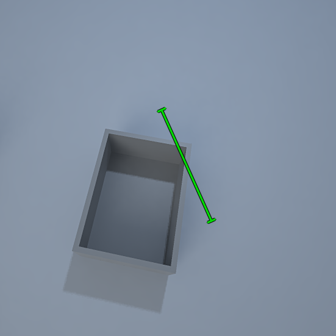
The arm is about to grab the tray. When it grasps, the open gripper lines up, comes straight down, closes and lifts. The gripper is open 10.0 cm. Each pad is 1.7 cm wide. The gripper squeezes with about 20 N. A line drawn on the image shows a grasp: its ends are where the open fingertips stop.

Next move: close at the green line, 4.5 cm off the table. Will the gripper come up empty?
Yes
